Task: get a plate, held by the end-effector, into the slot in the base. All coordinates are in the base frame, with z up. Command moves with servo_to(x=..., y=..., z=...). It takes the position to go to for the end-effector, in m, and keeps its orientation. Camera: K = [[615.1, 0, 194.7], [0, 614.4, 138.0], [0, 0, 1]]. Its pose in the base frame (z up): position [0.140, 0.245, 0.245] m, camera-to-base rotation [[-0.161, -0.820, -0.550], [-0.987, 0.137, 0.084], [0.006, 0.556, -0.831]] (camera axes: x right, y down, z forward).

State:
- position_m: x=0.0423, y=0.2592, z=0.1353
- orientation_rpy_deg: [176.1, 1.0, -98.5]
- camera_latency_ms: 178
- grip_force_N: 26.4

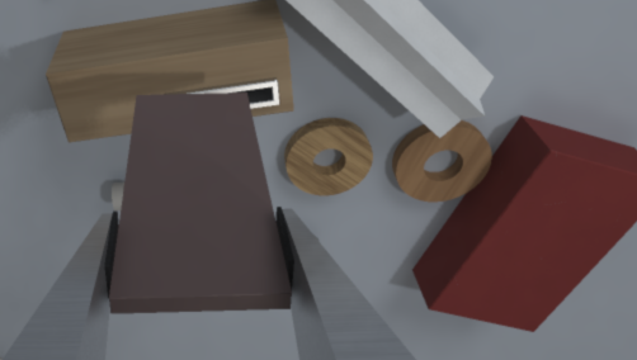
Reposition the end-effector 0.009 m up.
servo_to(x=0.0423, y=0.2592, z=0.1443)

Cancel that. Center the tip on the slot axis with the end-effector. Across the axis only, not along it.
servo_to(x=0.0270, y=0.2499, z=0.1353)
